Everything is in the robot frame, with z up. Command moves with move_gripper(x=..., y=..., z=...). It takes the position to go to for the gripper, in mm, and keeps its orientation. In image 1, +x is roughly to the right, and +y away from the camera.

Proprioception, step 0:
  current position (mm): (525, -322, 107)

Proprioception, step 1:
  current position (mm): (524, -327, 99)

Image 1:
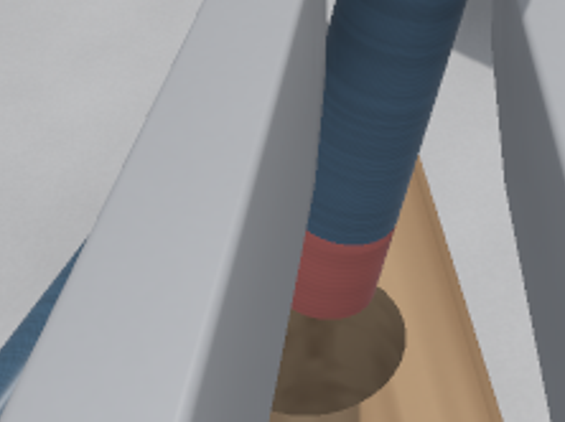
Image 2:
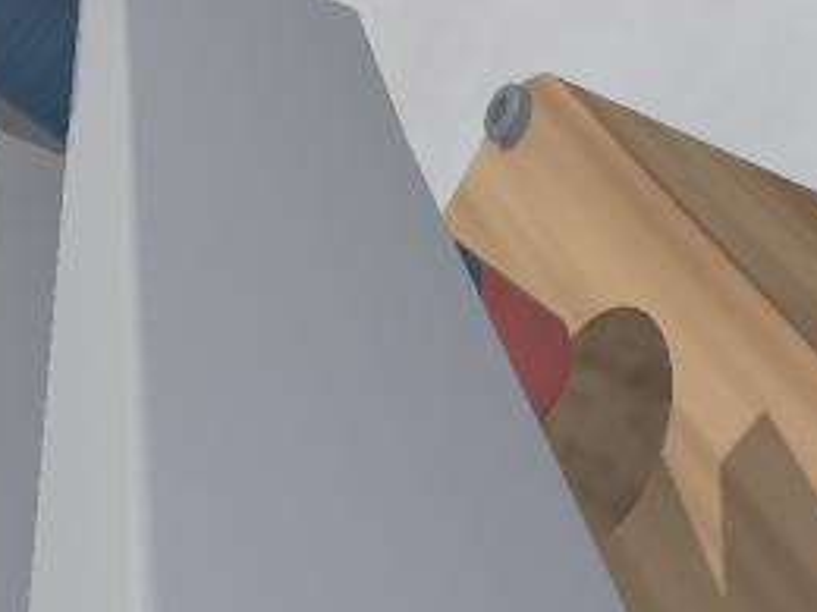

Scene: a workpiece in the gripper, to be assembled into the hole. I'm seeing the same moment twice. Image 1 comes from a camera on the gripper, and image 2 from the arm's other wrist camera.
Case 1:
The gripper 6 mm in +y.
move_gripper(x=524, y=-321, z=99)

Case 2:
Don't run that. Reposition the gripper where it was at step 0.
move_gripper(x=525, y=-322, z=107)

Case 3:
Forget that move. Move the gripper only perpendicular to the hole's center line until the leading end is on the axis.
move_gripper(x=523, y=-328, z=99)
